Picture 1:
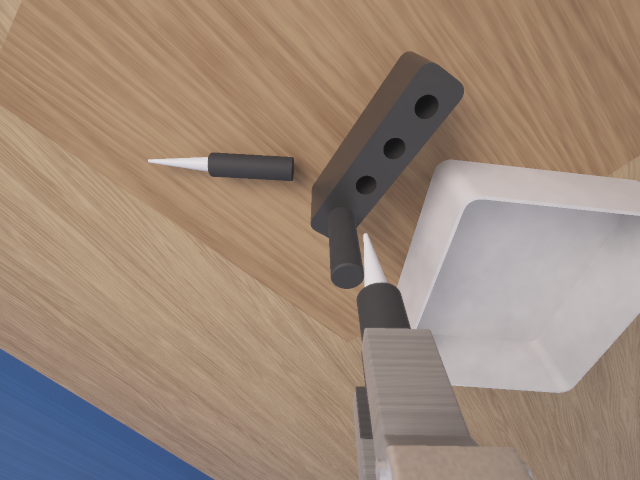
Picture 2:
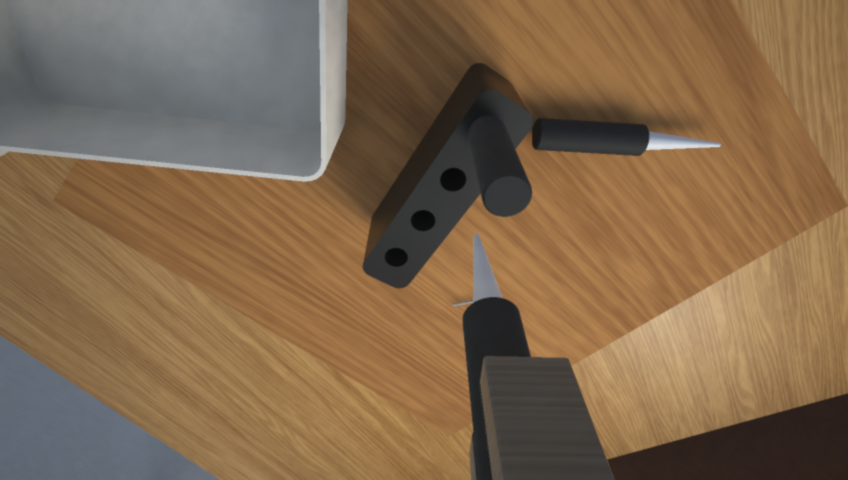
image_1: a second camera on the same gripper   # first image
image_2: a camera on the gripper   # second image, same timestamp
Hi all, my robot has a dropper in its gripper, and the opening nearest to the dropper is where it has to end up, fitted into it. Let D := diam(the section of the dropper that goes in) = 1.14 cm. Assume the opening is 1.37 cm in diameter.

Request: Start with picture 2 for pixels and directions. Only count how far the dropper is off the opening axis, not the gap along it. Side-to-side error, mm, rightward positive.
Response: 7 mm

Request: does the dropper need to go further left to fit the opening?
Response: yes

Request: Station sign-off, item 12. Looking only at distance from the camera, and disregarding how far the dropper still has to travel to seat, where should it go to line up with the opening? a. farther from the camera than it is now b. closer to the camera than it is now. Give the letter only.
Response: a

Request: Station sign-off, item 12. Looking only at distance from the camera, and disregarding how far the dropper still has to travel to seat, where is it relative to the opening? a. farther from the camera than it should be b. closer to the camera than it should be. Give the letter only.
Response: b

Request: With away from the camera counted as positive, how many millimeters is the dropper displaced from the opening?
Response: -1 mm
